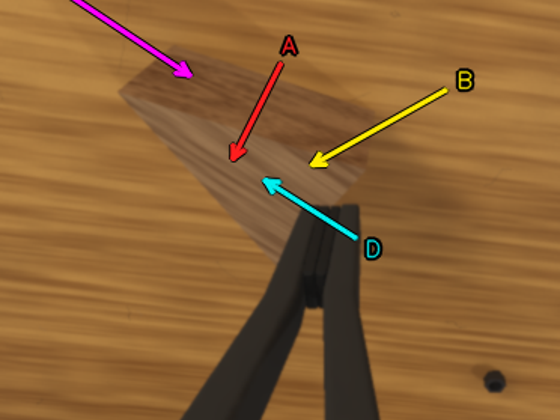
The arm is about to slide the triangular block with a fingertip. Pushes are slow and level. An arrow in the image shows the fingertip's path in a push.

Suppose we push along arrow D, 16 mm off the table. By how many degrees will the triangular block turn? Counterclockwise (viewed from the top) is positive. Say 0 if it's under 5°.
-33
